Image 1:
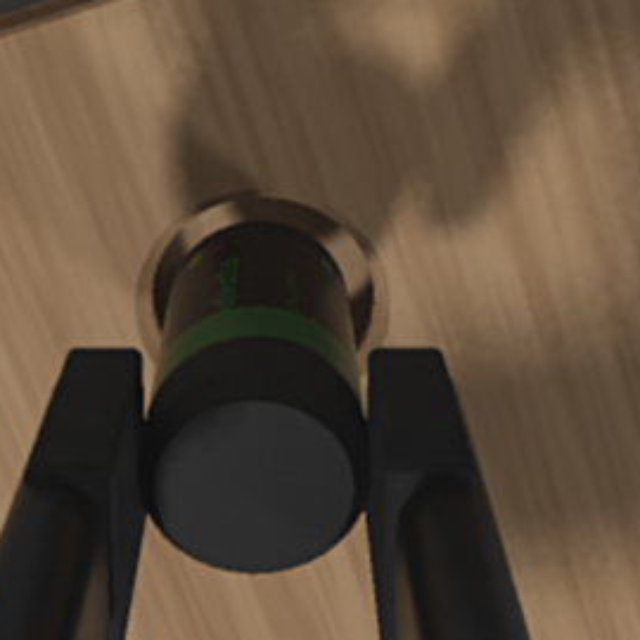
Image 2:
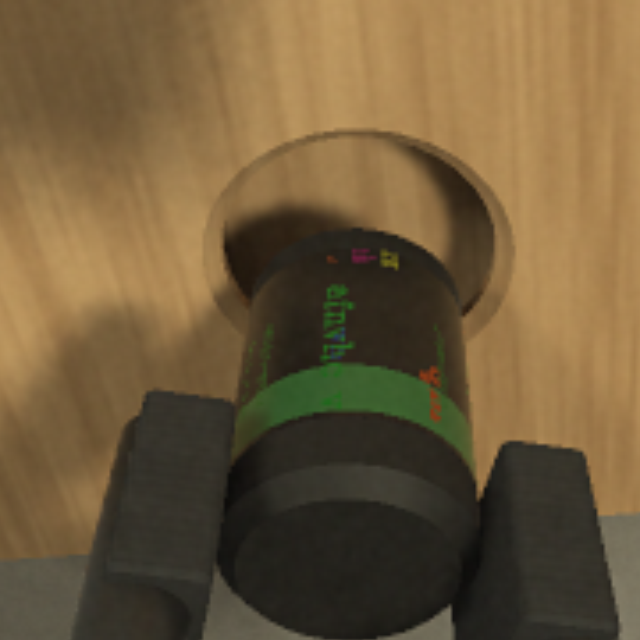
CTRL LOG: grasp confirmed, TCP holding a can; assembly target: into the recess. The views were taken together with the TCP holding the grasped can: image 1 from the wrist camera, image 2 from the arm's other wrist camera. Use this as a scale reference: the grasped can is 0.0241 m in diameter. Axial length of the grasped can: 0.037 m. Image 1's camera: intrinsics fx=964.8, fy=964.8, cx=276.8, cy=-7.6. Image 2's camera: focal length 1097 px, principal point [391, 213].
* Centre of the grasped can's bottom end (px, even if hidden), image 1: [259, 294]
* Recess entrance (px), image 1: [262, 307]
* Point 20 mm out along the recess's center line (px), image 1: [260, 396]
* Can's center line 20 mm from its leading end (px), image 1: [257, 383]
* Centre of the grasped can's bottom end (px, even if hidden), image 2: [356, 301]
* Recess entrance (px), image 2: [358, 263]
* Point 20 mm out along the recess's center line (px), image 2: [356, 385]
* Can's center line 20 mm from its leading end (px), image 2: [352, 429]
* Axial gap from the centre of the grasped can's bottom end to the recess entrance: 2.6 mm
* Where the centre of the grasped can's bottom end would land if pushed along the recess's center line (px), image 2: [356, 287]
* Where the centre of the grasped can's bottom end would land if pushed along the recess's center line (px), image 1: [259, 284]
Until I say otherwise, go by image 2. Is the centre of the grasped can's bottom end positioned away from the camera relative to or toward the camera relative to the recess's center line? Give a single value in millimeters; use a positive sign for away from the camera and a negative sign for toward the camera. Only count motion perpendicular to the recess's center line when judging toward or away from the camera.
3.6
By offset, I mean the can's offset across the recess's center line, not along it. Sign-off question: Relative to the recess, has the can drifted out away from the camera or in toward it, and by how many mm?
Out away from the camera, 3.6 mm
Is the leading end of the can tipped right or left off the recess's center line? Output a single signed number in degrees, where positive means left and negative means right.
0
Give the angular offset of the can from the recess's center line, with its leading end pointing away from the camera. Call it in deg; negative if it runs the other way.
0
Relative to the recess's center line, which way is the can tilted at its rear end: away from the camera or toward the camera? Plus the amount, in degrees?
0°
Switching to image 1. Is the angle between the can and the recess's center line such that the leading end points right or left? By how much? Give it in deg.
0°
